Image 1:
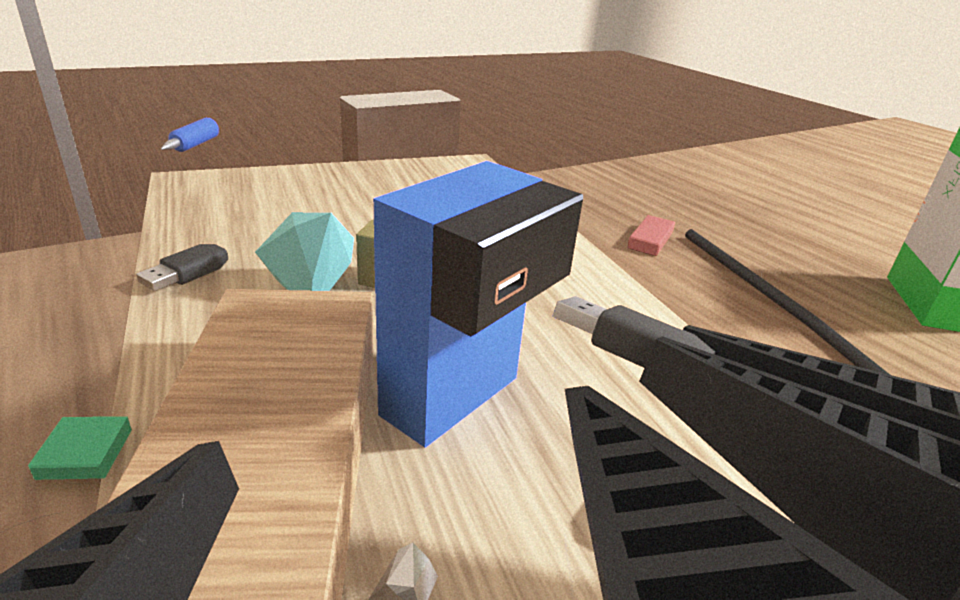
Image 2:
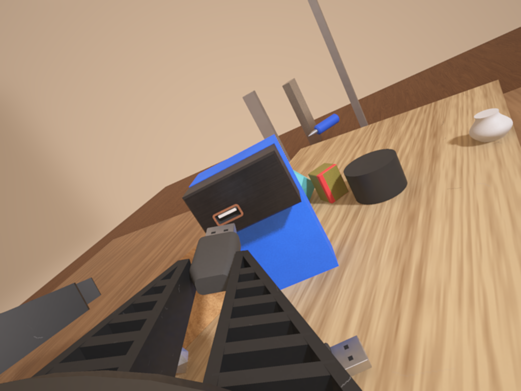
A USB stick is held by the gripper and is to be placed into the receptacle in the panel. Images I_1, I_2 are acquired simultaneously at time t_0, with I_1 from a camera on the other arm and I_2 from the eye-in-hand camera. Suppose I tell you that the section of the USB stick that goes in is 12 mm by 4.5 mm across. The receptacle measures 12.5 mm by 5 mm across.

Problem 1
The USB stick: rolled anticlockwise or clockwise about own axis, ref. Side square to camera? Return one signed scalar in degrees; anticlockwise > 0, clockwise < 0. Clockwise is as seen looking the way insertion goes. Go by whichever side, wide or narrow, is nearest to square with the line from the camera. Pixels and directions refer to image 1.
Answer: 16
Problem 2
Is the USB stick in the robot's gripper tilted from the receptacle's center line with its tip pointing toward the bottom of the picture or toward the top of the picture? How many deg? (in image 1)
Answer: 1 degree down
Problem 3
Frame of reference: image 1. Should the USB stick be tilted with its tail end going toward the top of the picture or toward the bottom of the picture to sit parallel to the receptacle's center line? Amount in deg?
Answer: 1 degree down
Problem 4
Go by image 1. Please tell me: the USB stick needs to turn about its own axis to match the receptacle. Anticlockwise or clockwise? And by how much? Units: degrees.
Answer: 17 degrees anticlockwise
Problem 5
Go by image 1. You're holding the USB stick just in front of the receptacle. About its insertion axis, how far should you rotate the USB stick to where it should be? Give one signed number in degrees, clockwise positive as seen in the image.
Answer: -17°
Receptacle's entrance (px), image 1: (511, 285)
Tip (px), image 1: (563, 305)
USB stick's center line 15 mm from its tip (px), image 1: (615, 328)
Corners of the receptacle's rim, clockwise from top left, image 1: (498, 285), (525, 270), (523, 285), (496, 301)
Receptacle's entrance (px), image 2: (227, 215)
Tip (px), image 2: (221, 230)
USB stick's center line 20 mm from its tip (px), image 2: (217, 254)
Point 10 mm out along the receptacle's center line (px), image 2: (224, 224)
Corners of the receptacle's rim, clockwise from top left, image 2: (214, 216), (236, 205), (241, 214), (219, 224)
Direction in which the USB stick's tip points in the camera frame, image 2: [-0.04, -0.35, 0.94]
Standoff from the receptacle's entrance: 0.017 m
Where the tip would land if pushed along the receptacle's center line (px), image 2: (227, 213)
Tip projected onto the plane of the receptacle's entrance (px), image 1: (512, 282)
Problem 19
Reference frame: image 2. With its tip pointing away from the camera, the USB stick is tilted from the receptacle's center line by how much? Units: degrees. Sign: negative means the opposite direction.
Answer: 2
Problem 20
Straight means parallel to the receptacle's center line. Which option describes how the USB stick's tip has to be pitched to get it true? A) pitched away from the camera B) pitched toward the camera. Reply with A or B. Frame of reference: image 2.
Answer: B
